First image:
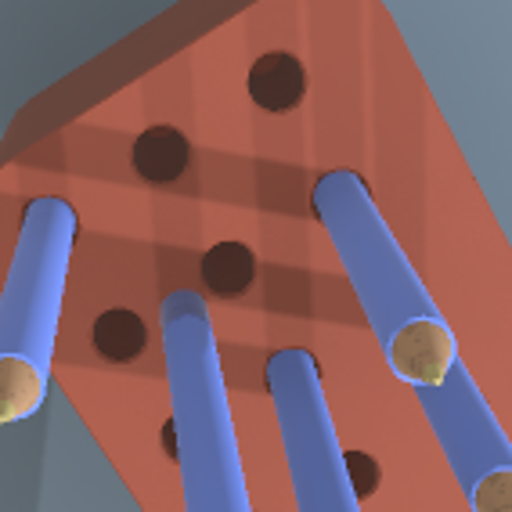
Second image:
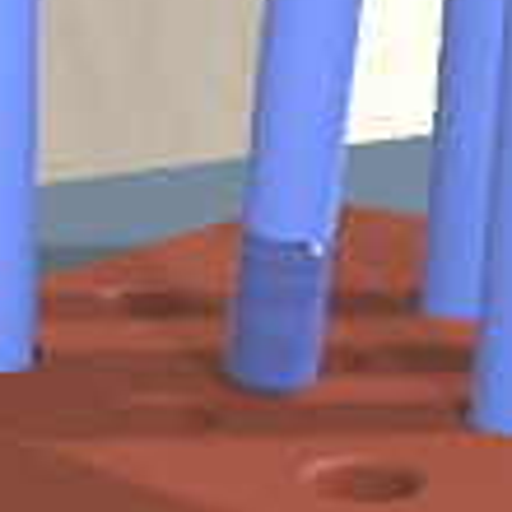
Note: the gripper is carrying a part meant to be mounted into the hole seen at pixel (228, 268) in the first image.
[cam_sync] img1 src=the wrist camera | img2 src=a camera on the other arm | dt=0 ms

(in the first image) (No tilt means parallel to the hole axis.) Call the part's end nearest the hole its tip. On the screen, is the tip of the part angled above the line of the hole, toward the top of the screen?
Yes
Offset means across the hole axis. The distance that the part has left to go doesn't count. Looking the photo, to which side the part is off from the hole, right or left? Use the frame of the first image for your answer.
Left
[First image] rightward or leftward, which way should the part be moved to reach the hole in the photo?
rightward
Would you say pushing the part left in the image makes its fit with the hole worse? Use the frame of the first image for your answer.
Yes
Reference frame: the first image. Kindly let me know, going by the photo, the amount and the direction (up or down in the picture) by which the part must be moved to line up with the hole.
Up, 6.2 mm
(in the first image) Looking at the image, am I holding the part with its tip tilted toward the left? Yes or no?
Yes
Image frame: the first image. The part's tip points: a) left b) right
a
